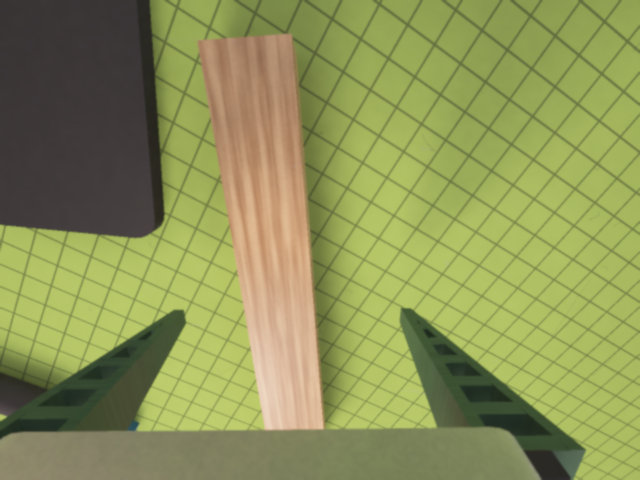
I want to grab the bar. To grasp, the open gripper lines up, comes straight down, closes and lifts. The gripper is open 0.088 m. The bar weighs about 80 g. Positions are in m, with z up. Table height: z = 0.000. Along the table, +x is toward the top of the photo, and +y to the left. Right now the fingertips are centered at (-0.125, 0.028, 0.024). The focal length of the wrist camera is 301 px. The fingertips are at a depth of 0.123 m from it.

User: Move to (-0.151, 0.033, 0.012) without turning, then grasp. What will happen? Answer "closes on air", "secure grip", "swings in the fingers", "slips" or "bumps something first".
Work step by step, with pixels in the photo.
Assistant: Open fingertips: (194, 347) and (378, 345)
Their height above the table: 0.012 m
Way in: clear.
The fingers overlap it by 0.012 m from their tips.
Width at the pads: 0.028 m
Once gripped, the pads press on it head-on.
Weight: about 80 g
Center of mass: (282, 300), 0.025 m horizontally from the middle of where it's gripped
The pads can hold that.
Answer: secure grip
